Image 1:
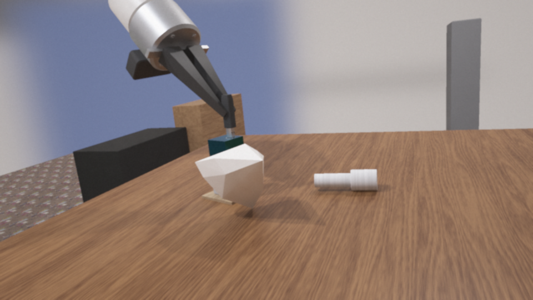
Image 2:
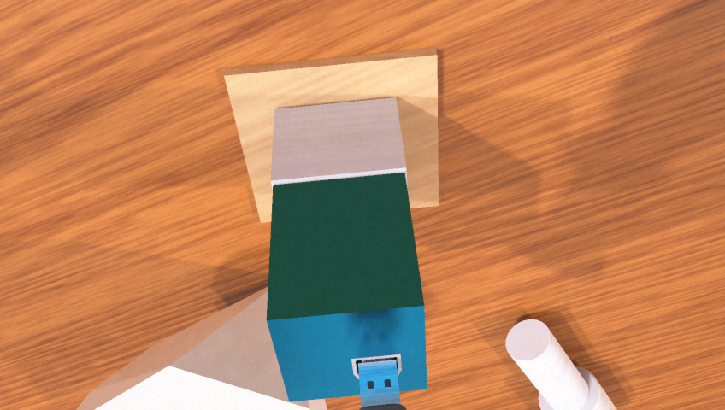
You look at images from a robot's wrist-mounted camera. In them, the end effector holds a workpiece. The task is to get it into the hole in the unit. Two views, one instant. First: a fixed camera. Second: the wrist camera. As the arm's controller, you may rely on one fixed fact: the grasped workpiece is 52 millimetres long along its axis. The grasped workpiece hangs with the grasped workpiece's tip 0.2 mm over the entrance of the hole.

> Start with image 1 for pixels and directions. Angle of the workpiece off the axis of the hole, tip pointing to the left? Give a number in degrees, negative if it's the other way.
0
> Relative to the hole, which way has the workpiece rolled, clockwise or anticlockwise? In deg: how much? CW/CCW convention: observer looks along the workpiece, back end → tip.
0 degrees
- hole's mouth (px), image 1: (231, 137)
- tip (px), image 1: (231, 137)
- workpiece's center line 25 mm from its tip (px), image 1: (229, 116)
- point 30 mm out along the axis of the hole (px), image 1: (228, 112)
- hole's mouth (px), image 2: (377, 369)
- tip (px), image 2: (378, 370)
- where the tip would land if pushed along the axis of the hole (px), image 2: (378, 369)
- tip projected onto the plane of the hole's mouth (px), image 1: (231, 137)
